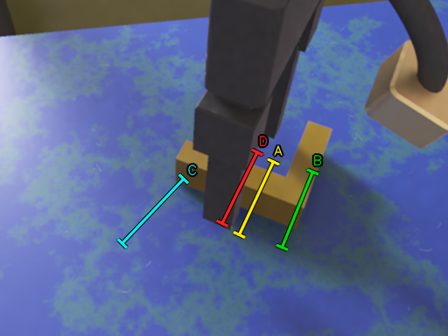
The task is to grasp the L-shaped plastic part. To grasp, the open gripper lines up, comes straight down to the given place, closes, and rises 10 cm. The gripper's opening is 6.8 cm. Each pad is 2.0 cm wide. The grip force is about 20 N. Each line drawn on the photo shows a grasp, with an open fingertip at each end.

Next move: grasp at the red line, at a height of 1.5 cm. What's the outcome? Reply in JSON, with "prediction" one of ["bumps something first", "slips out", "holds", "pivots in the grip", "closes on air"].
{"prediction": "holds"}
